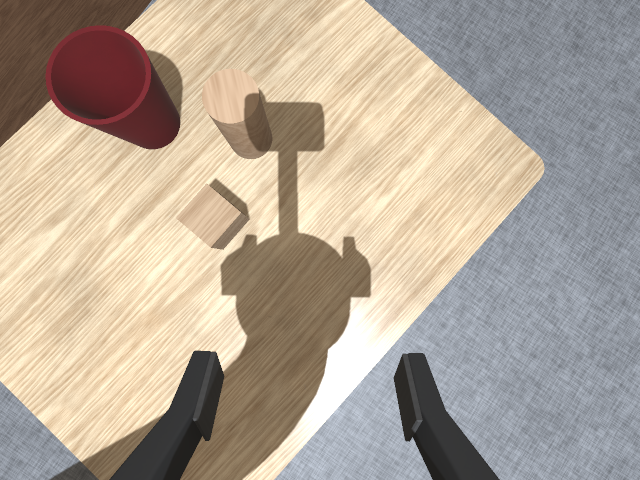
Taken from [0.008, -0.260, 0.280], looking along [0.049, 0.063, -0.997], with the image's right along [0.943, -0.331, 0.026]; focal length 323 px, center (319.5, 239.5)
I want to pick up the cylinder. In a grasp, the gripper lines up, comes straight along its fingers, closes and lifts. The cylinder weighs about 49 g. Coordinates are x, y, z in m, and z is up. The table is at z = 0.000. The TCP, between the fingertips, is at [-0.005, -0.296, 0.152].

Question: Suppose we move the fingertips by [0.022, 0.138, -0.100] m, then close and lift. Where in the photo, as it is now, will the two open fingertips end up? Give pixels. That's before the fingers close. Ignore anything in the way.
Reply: [229, 126] and [323, 128]

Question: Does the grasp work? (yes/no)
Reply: no

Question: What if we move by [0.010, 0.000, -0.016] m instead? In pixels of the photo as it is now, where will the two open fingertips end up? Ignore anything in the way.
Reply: [253, 344] and [408, 346]

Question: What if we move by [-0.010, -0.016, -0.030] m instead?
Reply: [229, 385] and [372, 386]

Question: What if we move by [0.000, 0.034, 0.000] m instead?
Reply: [193, 278] and [367, 281]

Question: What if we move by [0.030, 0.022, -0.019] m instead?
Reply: [282, 281] and [431, 283]

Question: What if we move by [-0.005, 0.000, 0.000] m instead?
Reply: [209, 368] and [386, 369]

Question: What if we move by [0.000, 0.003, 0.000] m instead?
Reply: [218, 355] and [394, 357]

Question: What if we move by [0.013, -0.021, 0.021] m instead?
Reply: [261, 433] and [473, 434]

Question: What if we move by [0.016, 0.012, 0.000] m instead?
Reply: [249, 320] and [423, 322]
